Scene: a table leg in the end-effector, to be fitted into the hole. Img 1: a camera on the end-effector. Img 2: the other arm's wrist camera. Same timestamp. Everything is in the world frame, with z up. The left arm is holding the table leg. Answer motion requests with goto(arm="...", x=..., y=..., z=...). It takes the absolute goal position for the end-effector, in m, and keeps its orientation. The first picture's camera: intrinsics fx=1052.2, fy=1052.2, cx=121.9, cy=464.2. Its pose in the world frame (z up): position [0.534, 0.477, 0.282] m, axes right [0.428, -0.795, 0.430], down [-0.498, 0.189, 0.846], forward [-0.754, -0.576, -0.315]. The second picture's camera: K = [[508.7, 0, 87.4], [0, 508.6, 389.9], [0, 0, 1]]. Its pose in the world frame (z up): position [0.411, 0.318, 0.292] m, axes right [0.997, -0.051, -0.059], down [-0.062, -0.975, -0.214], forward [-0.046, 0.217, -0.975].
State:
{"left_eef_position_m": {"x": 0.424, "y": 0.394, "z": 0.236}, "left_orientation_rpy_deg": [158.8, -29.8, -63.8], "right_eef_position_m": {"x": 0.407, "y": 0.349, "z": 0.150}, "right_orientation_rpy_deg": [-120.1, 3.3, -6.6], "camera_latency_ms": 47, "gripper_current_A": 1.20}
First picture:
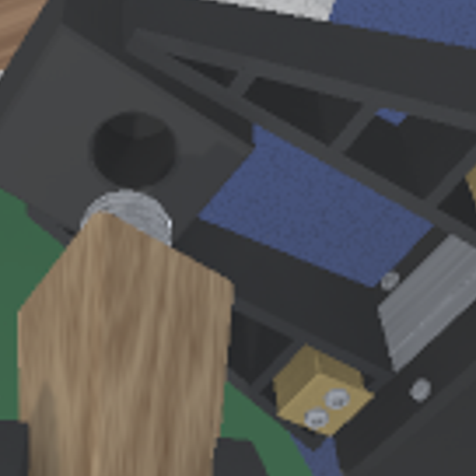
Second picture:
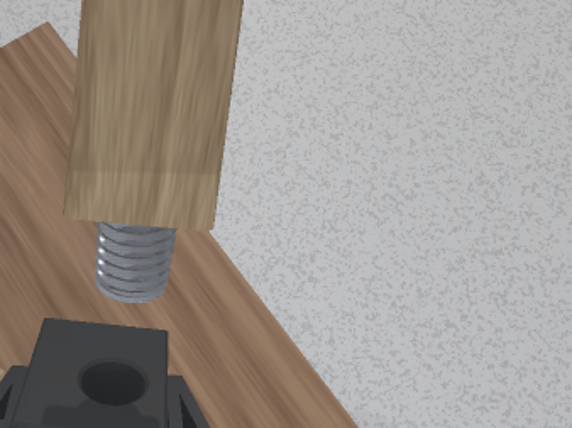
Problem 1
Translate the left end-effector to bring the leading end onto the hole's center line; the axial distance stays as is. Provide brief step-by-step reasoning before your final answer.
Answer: Now at {"x": 0.424, "y": 0.394, "z": 0.236}
Move by {"x": -0.002, "y": -0.001, "z": 0.001}
x: 0.424 - 0.002 = 0.422
y: 0.394 - 0.001 = 0.393
z: 0.236 + 0.001 = 0.237
=> goto(arm="left", x=0.422, y=0.393, z=0.237)
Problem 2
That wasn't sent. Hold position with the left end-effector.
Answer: goto(arm="left", x=0.424, y=0.394, z=0.236)
